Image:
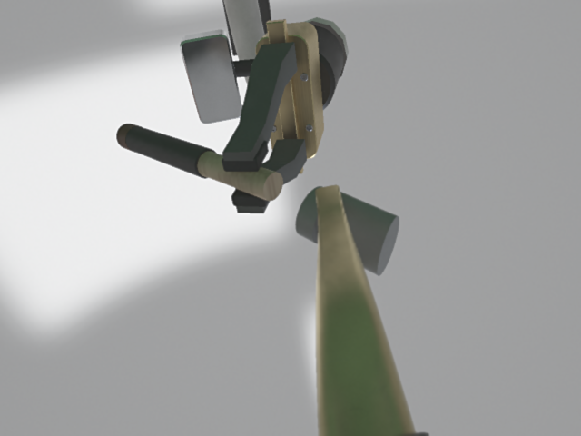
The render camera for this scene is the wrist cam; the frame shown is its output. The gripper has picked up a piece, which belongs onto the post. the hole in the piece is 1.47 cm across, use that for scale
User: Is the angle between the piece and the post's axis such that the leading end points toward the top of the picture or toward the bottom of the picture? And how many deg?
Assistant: Up, 5°
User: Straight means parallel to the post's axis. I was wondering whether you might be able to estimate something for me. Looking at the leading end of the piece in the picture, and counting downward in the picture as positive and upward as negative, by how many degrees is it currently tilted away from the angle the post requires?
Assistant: -5°
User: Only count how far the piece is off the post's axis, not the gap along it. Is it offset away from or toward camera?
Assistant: Toward
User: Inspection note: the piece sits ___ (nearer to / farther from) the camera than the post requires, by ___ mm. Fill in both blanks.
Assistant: Nearer to, 4.6 mm
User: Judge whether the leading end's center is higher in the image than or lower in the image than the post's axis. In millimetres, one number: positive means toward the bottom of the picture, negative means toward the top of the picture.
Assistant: 4.3
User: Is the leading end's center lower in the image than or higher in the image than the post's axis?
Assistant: Lower
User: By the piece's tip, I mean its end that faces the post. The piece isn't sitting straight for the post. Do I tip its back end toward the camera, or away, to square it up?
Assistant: Toward
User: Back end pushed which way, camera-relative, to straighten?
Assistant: Toward the camera.
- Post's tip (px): (273, 186)
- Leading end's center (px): (310, 210)
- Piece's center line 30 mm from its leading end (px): (376, 242)
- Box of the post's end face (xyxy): [263, 172, 283, 201]
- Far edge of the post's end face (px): (281, 190)
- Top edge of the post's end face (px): (278, 172)
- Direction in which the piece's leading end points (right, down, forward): [-0.80, -0.40, 0.45]
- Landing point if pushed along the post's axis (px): (264, 193)
